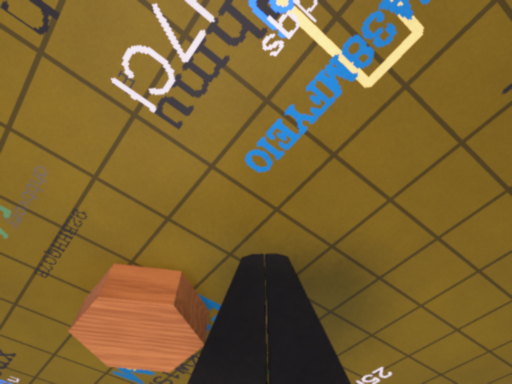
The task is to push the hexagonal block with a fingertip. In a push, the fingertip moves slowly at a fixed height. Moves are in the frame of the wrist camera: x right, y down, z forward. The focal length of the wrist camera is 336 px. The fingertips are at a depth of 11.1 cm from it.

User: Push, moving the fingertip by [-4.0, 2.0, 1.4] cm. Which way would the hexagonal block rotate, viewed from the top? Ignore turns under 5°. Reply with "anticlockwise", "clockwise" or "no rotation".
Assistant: anticlockwise

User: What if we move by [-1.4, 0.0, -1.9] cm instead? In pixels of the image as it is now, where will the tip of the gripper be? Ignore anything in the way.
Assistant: [214, 270]
